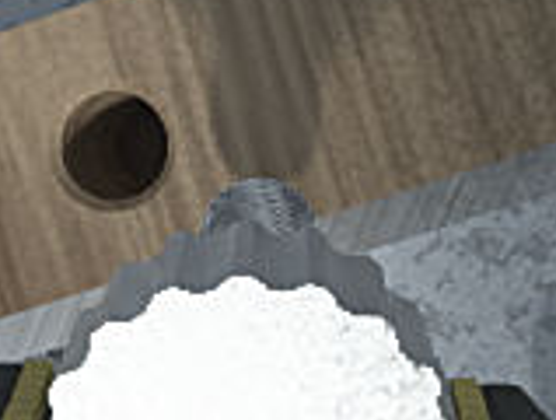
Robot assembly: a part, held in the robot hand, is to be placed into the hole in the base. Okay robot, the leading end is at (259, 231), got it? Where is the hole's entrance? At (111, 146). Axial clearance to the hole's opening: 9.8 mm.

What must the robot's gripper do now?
Swing the part's tail end 8° to the left and 15° toward the top of the picture, pivoting on its leading end. Shift the part 15.4 mm to the left and 7.0 mm toward the top of the picture. Then push it straight in.
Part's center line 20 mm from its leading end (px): (255, 323)
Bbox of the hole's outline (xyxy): [57, 90, 165, 201]
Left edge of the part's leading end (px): (202, 233)
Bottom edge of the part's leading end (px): (259, 284)
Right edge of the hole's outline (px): (166, 146)
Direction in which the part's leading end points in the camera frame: [-0.01, -0.27, 0.96]
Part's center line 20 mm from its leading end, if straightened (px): (215, 250)
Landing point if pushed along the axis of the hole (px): (276, 223)
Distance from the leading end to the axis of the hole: 16.9 mm
